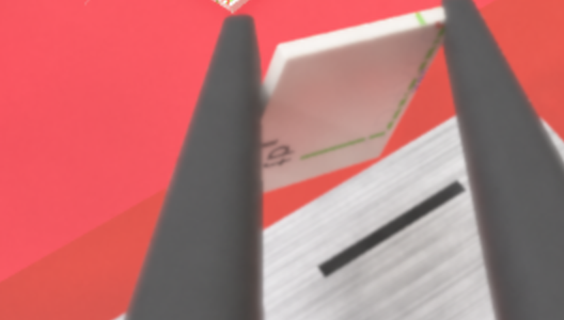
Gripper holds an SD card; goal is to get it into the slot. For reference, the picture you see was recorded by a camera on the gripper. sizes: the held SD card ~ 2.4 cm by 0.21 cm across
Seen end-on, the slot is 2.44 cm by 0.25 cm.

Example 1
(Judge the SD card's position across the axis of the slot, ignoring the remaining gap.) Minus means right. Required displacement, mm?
-9.6 mm
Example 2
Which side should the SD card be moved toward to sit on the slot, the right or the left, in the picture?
right
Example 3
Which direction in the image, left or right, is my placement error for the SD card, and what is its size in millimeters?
Left, 9.6 mm
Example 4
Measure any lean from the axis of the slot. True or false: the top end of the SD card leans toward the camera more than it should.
True
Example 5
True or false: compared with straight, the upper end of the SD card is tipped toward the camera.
True
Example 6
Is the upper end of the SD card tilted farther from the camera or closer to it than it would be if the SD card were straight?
closer
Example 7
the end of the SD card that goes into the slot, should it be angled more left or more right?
right
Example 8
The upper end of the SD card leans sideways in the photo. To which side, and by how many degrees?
Right, 26°
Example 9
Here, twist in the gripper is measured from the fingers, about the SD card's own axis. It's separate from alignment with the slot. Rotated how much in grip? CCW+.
+24°
